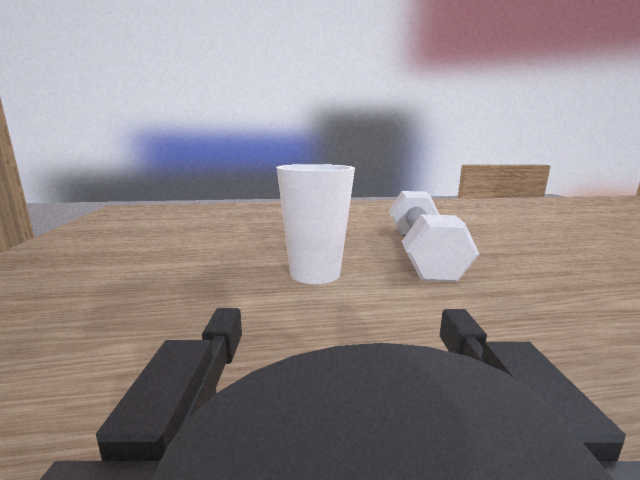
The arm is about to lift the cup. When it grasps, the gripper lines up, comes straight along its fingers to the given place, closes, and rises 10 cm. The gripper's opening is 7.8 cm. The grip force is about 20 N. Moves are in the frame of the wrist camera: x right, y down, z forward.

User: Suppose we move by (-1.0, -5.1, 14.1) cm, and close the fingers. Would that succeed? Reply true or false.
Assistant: true

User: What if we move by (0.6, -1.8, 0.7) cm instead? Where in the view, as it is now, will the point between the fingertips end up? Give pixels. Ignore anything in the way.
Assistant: (354, 275)

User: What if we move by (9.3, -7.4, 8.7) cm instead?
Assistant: (476, 175)

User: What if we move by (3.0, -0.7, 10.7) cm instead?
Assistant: (374, 276)
